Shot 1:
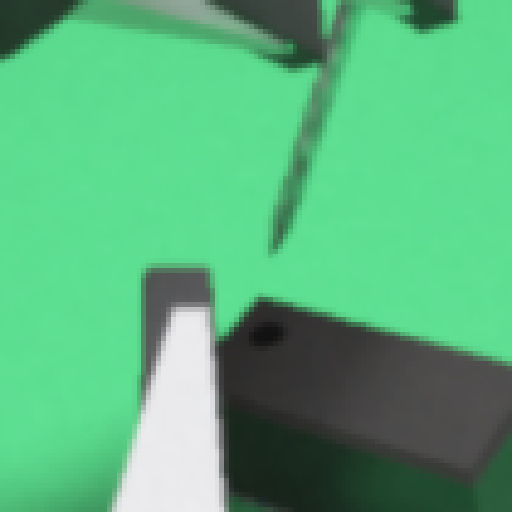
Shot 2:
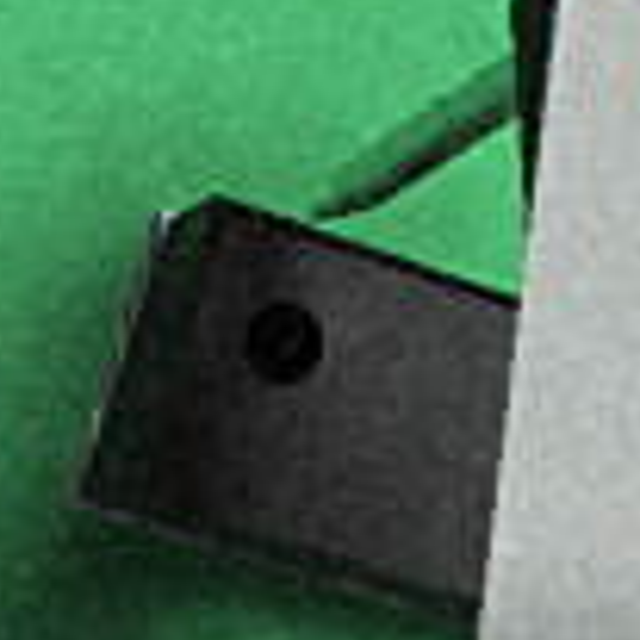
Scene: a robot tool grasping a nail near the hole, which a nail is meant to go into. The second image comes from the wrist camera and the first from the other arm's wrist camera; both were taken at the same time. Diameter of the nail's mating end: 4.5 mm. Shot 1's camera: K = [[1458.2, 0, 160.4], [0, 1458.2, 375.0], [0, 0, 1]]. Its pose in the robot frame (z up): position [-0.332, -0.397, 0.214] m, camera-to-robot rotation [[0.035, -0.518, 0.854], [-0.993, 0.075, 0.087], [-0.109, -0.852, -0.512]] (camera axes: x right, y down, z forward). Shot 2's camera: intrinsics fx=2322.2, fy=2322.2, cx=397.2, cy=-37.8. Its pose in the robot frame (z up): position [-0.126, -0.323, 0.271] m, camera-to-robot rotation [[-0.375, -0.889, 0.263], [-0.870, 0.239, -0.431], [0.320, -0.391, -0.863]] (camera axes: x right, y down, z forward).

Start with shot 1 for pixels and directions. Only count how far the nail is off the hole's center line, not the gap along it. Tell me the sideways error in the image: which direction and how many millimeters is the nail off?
Right, 4 mm

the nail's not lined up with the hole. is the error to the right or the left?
to the right

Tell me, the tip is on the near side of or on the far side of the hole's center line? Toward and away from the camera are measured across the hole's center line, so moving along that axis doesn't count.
Far side

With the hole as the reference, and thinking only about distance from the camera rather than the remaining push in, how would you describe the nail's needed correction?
Closer to the camera

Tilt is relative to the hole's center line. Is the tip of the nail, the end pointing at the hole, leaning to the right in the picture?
No

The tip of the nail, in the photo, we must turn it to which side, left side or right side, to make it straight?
right

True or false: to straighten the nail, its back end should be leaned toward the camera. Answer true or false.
true
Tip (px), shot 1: (271, 256)
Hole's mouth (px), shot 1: (266, 334)
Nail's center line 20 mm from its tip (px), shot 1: (302, 158)
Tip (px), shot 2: (312, 218)
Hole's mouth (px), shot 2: (283, 342)
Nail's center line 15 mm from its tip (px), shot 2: (420, 146)
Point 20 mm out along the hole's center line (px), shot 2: (338, 333)
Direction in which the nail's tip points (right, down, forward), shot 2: [-0.60, 0.45, 0.66]
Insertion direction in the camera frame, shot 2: [-0.26, 0.19, 0.95]
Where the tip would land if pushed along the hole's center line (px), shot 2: (285, 228)
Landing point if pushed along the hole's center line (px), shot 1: (281, 299)

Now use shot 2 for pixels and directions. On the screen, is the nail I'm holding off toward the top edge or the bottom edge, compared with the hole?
top

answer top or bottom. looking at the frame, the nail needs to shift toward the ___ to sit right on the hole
bottom
